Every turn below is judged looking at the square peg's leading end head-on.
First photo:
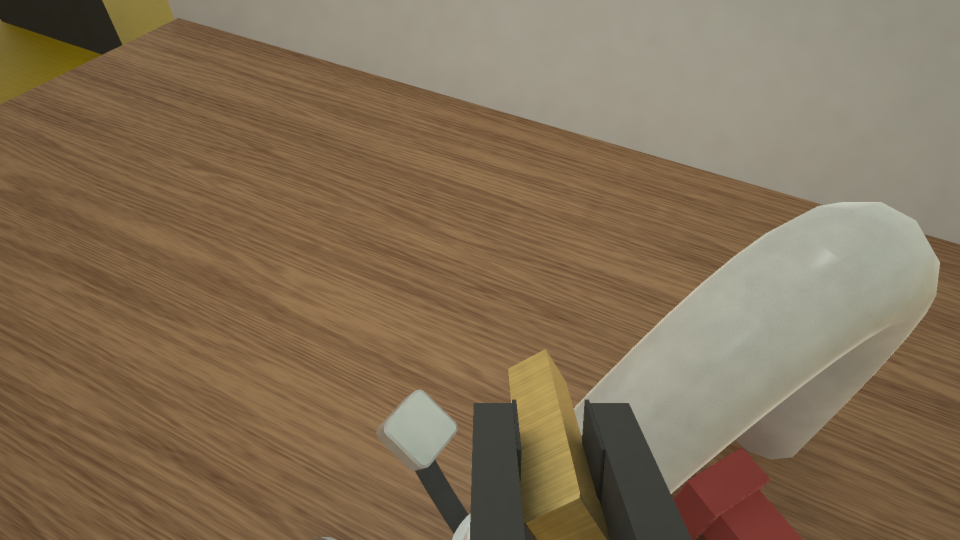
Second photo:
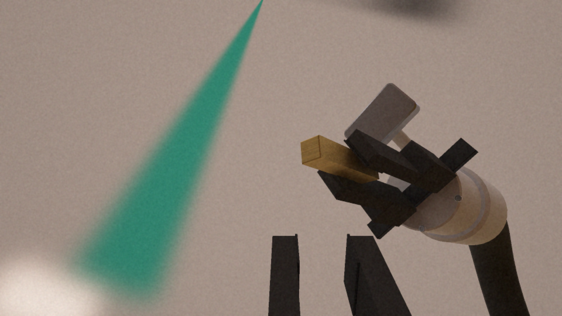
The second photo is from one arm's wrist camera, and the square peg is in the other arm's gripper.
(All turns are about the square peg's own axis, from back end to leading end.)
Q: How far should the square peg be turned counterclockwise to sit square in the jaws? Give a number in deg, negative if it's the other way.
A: 30.8
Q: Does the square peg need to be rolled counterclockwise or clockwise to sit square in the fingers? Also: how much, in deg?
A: Counterclockwise, 30.8 degrees
